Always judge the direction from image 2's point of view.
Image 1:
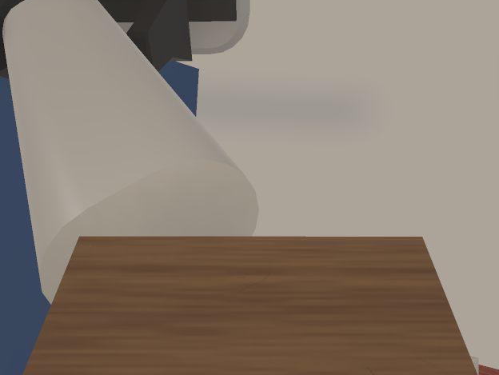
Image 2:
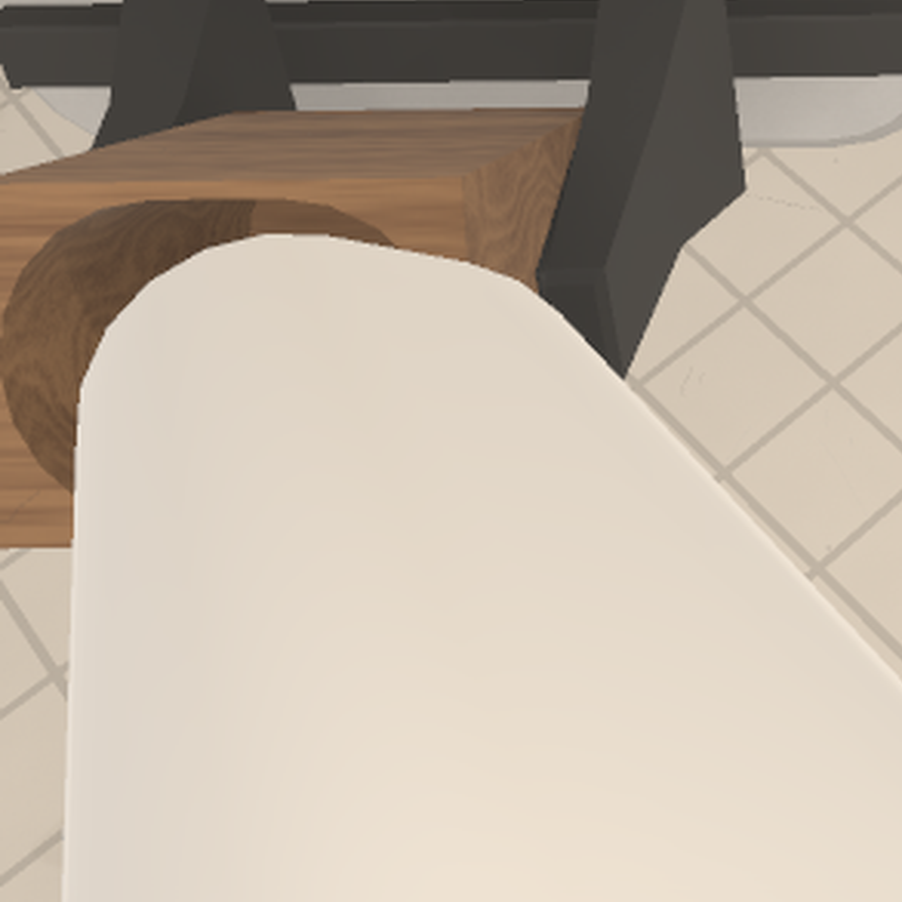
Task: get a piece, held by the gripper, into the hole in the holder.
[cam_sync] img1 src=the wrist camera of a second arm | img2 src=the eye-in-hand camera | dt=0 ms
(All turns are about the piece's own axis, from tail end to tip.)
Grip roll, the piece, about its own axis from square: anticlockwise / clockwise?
Clockwise
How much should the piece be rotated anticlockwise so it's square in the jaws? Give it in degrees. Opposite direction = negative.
17
